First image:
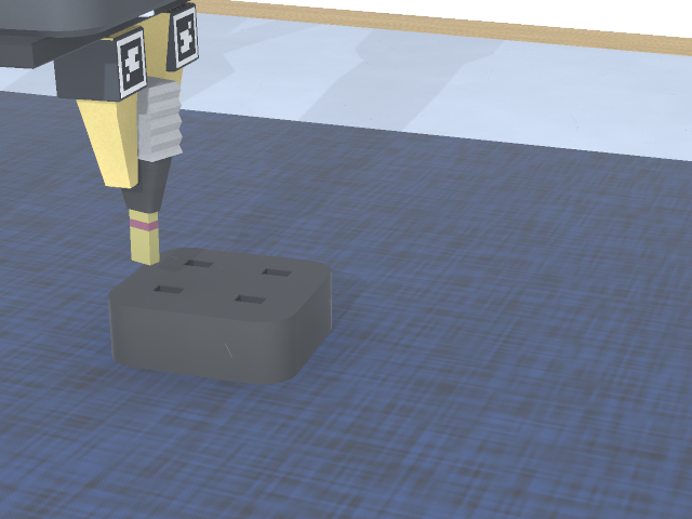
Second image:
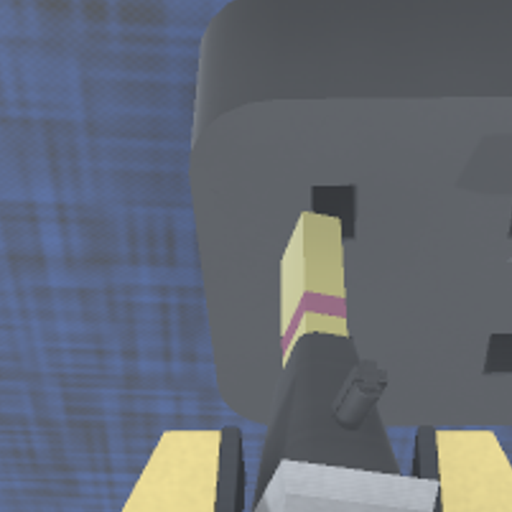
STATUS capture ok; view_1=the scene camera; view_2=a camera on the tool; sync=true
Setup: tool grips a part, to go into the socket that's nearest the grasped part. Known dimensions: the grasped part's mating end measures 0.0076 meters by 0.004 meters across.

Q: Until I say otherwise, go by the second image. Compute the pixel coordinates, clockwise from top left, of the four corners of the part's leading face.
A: [302, 209], [340, 217], [317, 266], [281, 259]
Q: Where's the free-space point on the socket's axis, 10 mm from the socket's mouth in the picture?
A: [336, 280]
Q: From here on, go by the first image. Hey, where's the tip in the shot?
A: [145, 261]
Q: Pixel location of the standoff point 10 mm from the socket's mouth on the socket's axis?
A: [167, 258]
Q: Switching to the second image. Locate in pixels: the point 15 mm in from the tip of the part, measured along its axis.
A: [314, 355]
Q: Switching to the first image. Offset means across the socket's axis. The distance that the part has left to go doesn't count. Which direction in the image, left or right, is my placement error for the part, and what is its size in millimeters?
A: Left, 6 mm
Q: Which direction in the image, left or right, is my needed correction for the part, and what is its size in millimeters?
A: Right, 6 mm
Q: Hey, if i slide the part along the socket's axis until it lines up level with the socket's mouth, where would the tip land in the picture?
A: [147, 290]
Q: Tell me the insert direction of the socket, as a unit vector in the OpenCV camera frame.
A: [0.00, 0.93, 0.36]
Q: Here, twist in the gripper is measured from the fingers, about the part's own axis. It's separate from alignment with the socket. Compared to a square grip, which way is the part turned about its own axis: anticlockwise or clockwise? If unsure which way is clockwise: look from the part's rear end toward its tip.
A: clockwise
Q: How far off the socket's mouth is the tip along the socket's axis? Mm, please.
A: 9 mm
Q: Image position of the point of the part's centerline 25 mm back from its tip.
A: [142, 180]
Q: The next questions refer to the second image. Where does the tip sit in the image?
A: [309, 238]
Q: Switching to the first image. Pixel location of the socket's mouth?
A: [168, 289]
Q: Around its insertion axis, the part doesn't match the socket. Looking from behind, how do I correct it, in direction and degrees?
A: Counter-clockwise by 18°
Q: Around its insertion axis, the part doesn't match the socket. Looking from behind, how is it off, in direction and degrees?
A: Clockwise by 18°
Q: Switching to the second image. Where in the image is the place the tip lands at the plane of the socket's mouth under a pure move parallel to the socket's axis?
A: [309, 175]
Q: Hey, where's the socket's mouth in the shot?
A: [334, 214]
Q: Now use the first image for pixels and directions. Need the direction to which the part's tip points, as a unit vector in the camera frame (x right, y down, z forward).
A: [-0.01, 0.94, 0.34]
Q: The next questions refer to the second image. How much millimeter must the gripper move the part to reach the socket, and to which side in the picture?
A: 3 mm to the right
